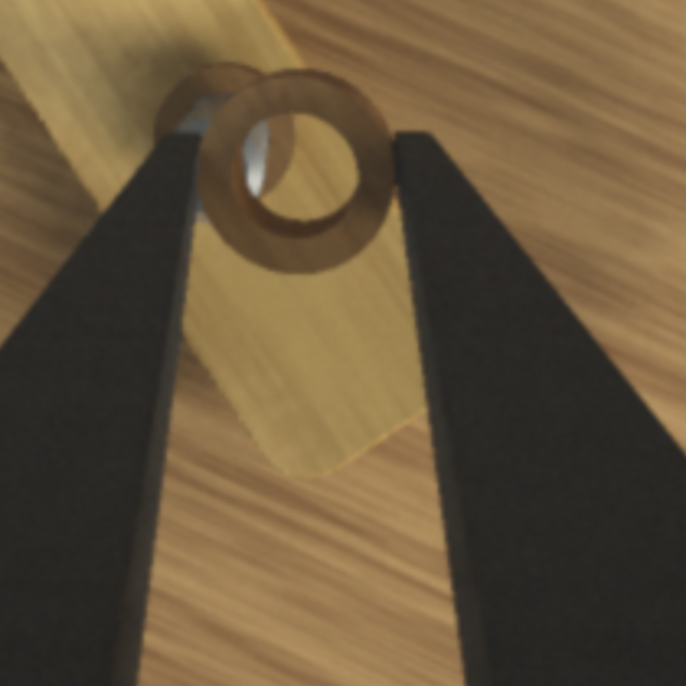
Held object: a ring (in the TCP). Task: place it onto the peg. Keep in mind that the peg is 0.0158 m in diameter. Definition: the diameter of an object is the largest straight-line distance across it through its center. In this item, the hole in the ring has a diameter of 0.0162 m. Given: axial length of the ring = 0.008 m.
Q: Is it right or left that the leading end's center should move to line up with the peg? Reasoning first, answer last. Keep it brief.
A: Leading end at (301, 160), peg at (209, 174)
Gap along the axis ≈ 11.4 mm
Pushed straight on, it lands at (301, 144)
Its miss has a component of 92.0 px right
Scale that way ≈ 6.77 px/mm
Offset = 92.0 / 6.77 = 13.6 mm
Answer: left
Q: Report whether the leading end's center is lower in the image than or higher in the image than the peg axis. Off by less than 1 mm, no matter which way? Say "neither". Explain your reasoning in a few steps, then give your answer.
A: Leading end at (301, 160), peg at (209, 174)
Gap along the axis ≈ 11.4 mm
Pushed straight on, it lands at (301, 144)
Its miss has a component of 29.3 px up in the image
Scale that way ≈ 6.77 px/mm
Offset = 29.3 / 6.77 = 4.3 mm
Answer: higher
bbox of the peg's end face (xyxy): [169, 134, 248, 213]
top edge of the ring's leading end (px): (301, 67)
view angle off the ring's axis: 16°
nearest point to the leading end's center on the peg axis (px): (201, 192)
